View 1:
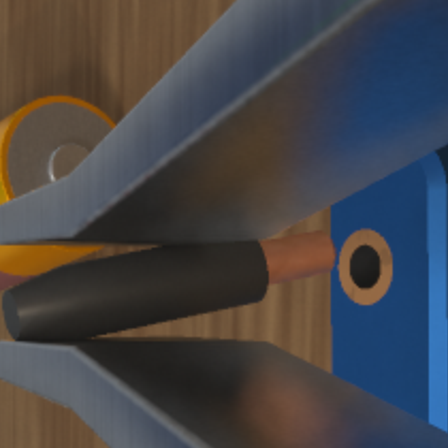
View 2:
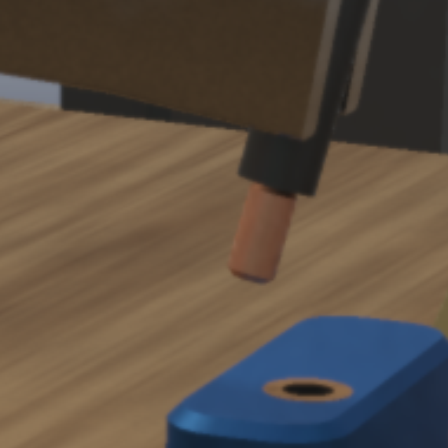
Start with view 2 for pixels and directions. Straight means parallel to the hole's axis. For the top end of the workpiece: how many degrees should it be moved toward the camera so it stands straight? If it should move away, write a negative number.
+6°
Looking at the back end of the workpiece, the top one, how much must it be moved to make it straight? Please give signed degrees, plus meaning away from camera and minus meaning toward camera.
-6°
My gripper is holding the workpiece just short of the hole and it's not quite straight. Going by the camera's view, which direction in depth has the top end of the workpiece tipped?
Away from the camera
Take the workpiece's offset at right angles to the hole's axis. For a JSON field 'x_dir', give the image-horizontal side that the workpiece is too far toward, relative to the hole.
left
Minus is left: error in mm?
-7.1 mm
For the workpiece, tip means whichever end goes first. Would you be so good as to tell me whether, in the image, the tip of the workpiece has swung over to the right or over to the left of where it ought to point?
It has swung 14° over to the left.
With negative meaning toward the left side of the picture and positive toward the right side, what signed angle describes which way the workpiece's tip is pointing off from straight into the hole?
-14°
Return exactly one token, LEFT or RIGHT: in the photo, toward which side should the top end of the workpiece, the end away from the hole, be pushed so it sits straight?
LEFT
